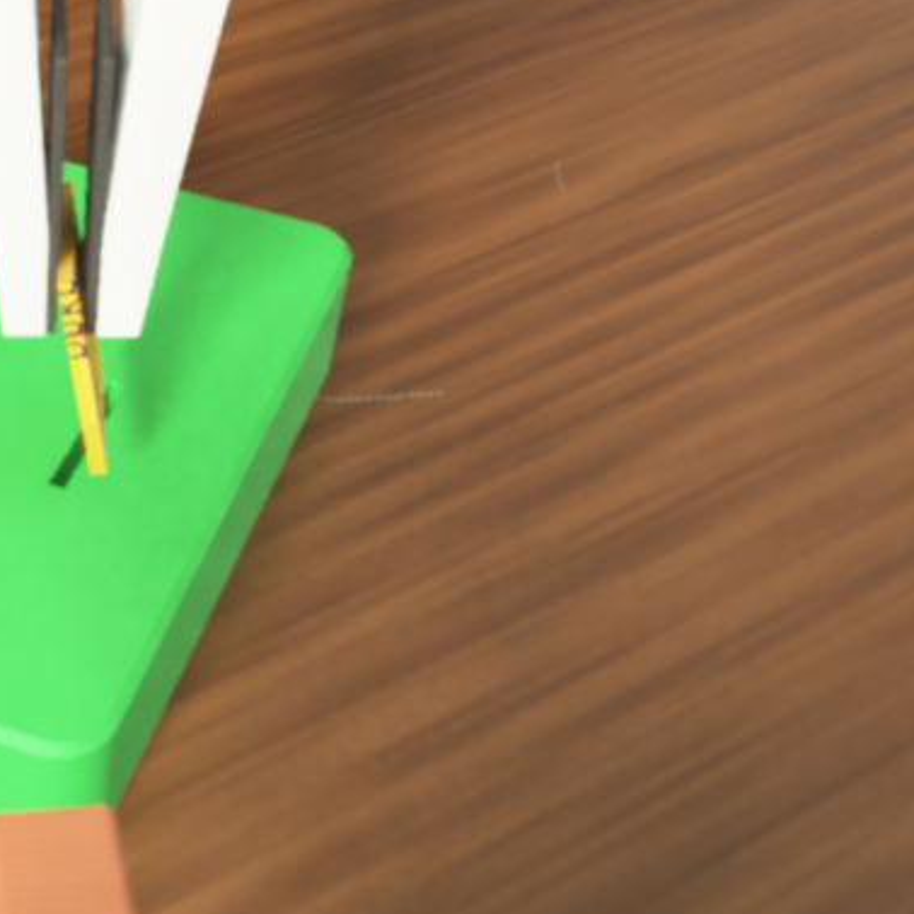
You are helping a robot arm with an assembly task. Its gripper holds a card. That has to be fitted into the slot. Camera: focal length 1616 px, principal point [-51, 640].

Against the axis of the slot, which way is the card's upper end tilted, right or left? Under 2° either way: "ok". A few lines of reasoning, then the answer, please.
Leading end at [97, 419]
30 mm back along its center line: [67, 242]
If it were straight, that would be at [109, 246]
The difference has a component of 42.1 px left
At about 7.66 px/mm, that's 42.1 / 7.66 = 5.5 mm
Its upper end leans asin(5.5 / 30) = 11° that way, so its leading end points right
Final answer: Left
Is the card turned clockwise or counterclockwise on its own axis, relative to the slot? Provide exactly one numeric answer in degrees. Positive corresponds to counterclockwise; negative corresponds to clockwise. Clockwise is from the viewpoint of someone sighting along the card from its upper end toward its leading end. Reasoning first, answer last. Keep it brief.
Across its leading end, its midline runs from [89, 420] to [104, 418]
Matched to the slot, that would run from [90, 418] to [103, 420]
So it's rolled about 23° counterclockwise
Final answer: +23
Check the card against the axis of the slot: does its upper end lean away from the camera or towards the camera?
Away
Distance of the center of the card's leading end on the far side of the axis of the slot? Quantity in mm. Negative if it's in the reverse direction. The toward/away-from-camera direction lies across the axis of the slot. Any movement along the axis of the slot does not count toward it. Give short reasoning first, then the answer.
Leading end at [97, 419], slot at [87, 433]
Gap along the axis ≈ 6.8 mm
Pushed straight in, it lands at [94, 454]
Its miss has a component of 20.6 px towards the camera
Scale that way ≈ 4.58 px/mm
Offset = 20.6 / 4.58 = 4.5 mm
Final answer: -4.5
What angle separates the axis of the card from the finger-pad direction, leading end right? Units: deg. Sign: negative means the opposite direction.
+10
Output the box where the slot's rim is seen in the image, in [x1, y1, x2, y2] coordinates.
[47, 382, 125, 488]
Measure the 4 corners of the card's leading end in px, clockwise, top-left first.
[88, 370], [102, 368], [106, 473], [91, 475]
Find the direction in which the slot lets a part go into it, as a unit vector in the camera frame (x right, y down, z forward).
[0.02, 0.65, 0.76]
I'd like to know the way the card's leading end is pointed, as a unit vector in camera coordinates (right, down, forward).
[0.20, 0.68, 0.71]
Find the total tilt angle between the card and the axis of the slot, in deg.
11°
